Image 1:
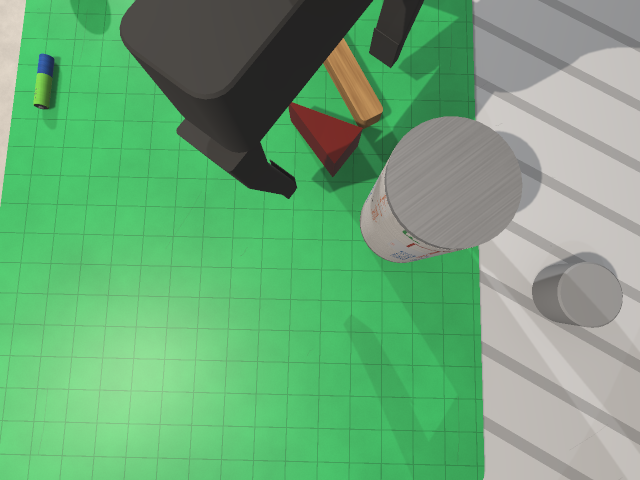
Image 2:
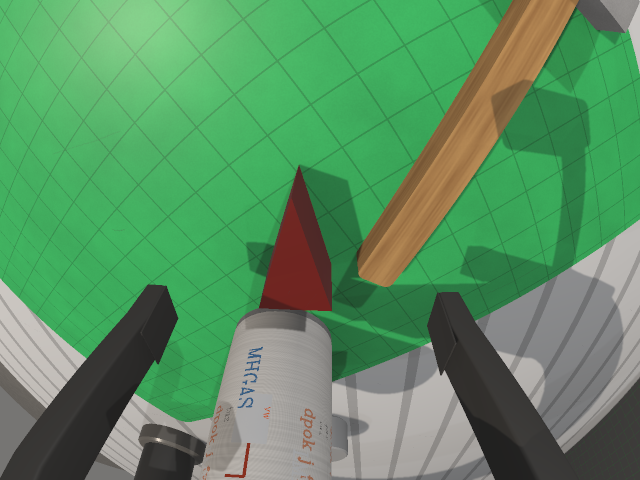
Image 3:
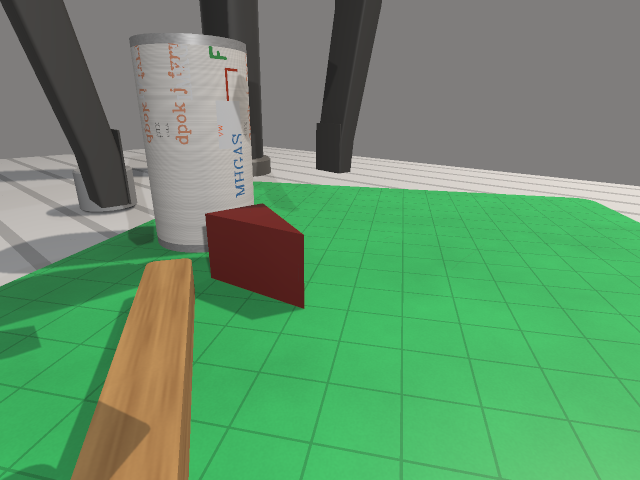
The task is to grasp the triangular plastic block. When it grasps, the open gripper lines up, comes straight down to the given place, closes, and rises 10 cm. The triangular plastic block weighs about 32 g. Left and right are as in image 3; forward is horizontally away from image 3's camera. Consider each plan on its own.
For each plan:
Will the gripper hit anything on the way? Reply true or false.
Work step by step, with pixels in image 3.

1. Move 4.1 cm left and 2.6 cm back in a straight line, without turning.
Path of the gripper's tip: [245, 182] to [134, 193]
Height above the table: 5.2 cm to 5.2 cm
Nothing is in the way.
Answer: false

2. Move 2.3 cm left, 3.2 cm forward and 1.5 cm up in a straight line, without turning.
Path of the gripper's tip: [245, 182] to [211, 144]
Height above the table: 5.2 cm to 6.7 cm
Nothing is in the way.
Answer: false
